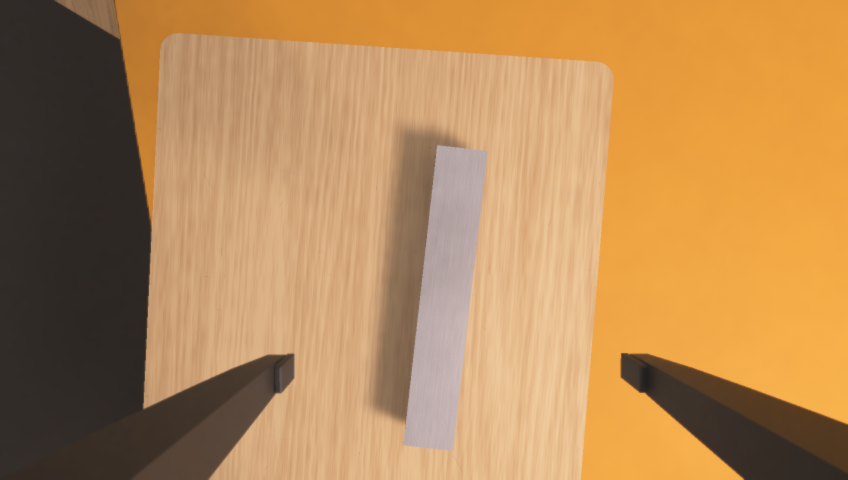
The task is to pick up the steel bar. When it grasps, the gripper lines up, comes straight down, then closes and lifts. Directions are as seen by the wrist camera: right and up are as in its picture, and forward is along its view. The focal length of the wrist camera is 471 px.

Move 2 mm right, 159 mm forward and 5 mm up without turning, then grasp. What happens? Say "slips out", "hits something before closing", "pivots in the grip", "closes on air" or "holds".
holds

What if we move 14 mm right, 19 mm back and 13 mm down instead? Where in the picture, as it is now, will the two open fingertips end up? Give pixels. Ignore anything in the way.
(325, 430) and (698, 430)

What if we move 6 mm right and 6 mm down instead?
(314, 383) and (639, 382)
